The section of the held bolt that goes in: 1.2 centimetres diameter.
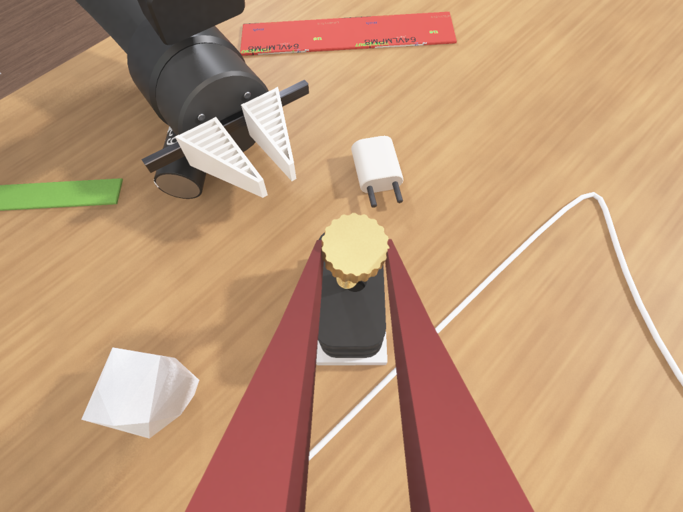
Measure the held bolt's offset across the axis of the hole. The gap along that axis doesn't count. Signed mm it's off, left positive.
4 mm
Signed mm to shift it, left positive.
-4 mm
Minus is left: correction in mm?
4 mm
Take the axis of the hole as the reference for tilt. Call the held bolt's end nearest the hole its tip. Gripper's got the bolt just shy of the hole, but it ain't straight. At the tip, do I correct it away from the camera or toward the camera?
Toward
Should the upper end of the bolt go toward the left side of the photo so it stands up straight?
Yes
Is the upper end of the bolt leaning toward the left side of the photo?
No
